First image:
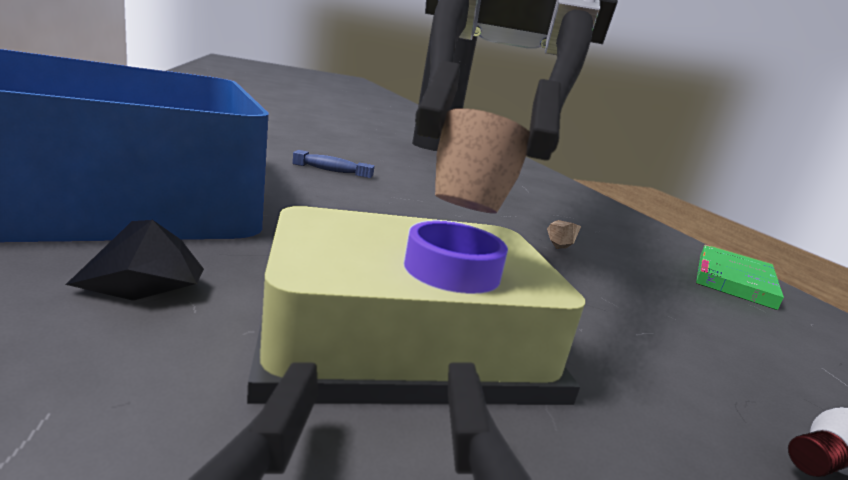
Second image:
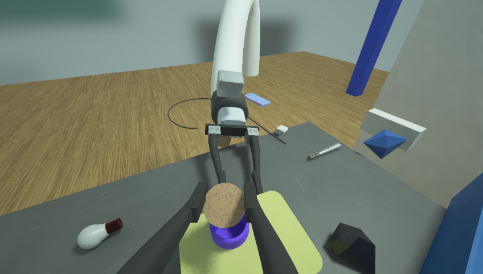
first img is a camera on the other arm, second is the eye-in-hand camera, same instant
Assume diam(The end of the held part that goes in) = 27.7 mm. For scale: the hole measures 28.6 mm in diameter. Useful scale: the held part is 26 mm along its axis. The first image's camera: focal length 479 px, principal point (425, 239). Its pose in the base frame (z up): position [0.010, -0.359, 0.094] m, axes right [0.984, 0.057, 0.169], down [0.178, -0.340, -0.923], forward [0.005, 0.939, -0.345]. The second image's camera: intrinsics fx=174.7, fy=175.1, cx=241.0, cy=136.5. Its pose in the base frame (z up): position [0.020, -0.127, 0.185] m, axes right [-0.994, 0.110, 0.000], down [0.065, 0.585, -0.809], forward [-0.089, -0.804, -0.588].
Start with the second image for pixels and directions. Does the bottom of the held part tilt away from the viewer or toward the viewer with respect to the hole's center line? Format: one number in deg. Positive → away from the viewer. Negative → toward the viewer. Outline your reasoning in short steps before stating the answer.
Bottom at (228, 210)
20 mm back along its center line: (225, 205)
If it were straight, that would be at (227, 194)
The difference has a component of 8.9 px toward the viewer
At about 1.19 px/mm, that's 8.9 / 1.19 = 7.5 mm
Its rear end leans asin(7.5 / 20) = 22° that way, so its bottom points away from the viewer
Answer: 22
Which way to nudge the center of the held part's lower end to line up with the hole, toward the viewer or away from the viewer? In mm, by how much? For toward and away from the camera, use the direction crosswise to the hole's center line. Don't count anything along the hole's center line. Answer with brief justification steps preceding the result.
The second image: bottom at (228, 210), hole at (229, 221)
The first image: bottom at (465, 203), hole at (458, 237)
Let g be the gap along the axis, d the offset away from the second image's camera, and s the offset to the right in the second image
s ≈ 0.2 mm
In the second image it looks 8.1 mm out along the axis: 0.48 g + 0.88 d = 8.1
In the first image it looks 11.3 mm out along the axis: 0.94 g - 0.33 d - 0.03 s = 11.3
Solving: g = 12.8 mm, d = 2.2 mm
Answer: 2.2 mm toward
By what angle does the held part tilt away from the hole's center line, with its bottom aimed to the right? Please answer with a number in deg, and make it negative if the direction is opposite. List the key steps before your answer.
Bottom at (228, 210)
20 mm back along its center line: (225, 205)
If it were straight, that would be at (227, 194)
The difference has a component of 3.2 px to the left
At about 1.37 px/mm, that's 3.2 / 1.37 = 2.3 mm
Its rear end leans asin(2.3 / 20) = 7° that way, so its bottom points to the right
Answer: 7
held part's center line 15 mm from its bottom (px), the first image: (478, 160)
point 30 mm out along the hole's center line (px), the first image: (477, 150)
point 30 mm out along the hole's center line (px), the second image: (227, 199)
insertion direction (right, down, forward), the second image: [0.00, 0.81, 0.59]
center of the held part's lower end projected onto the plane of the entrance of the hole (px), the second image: (229, 218)
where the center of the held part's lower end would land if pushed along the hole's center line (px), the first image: (458, 240)
